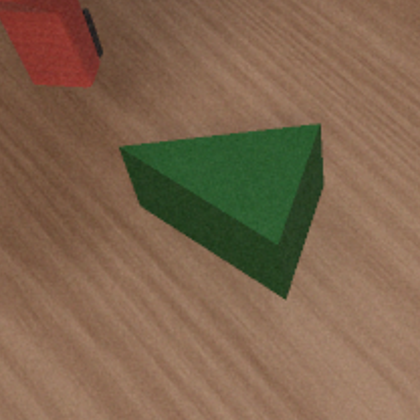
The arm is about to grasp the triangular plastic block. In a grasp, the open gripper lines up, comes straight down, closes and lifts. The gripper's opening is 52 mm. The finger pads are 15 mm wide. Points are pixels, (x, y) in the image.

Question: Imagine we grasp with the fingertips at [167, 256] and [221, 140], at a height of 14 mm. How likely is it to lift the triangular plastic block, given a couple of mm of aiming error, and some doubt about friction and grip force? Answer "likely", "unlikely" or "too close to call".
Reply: likely
